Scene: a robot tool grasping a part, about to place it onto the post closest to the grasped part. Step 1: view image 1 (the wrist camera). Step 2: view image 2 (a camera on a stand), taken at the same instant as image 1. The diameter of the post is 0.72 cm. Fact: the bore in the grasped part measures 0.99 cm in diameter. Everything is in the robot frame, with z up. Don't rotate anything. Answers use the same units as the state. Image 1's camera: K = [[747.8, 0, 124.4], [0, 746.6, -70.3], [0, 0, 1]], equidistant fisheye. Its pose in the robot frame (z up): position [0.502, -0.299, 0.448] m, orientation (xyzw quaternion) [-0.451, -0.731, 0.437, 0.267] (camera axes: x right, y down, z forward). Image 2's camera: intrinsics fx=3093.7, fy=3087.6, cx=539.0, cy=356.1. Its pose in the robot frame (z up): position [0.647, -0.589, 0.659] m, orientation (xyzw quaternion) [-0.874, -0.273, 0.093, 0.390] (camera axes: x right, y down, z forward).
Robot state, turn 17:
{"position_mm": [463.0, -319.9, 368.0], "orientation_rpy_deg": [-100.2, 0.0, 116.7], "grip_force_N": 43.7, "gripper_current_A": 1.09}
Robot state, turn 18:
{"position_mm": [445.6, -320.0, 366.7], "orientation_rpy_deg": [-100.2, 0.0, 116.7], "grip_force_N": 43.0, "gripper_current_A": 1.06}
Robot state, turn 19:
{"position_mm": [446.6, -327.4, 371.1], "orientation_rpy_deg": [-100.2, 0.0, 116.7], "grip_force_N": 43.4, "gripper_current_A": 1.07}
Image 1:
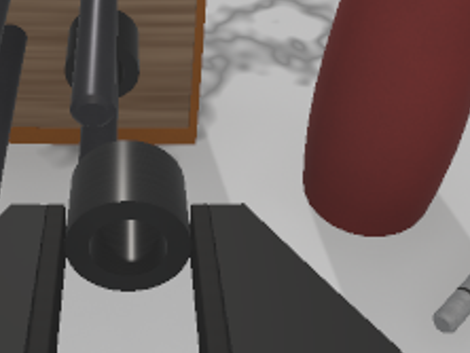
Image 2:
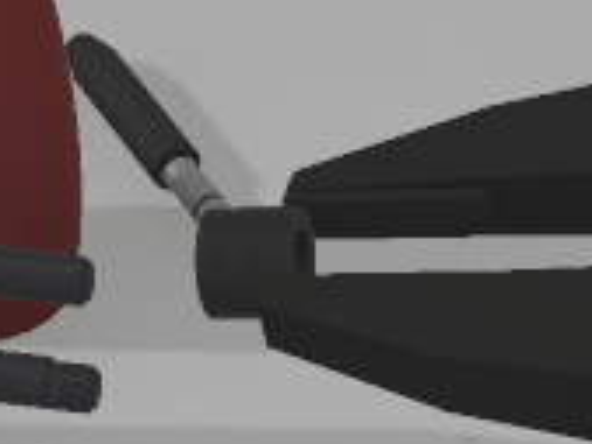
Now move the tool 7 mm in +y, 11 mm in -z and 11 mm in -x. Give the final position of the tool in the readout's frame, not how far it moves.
[435.6, -320.4, 360.1]
